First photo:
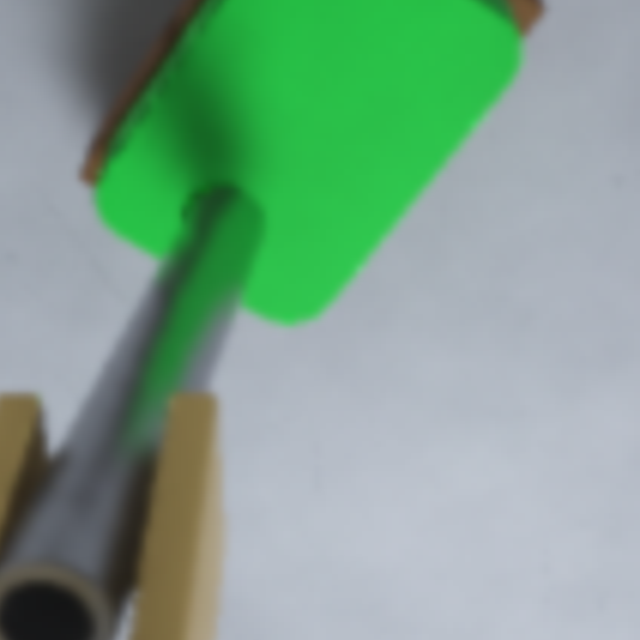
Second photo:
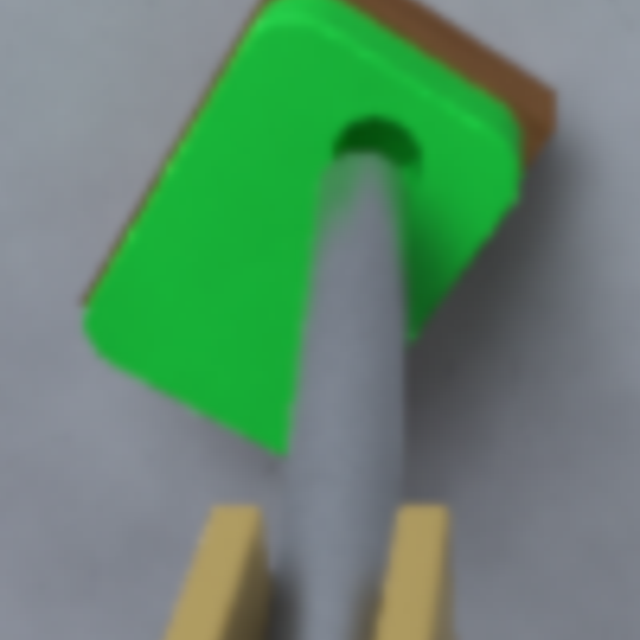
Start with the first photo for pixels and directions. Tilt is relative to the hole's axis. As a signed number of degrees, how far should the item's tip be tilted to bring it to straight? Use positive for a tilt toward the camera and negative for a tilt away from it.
+9°
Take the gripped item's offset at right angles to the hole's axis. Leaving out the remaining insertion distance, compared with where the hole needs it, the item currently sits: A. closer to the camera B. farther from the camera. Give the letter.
A
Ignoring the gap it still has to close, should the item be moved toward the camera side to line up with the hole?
No
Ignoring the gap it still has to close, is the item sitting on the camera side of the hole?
Yes
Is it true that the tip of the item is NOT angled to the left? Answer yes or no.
yes
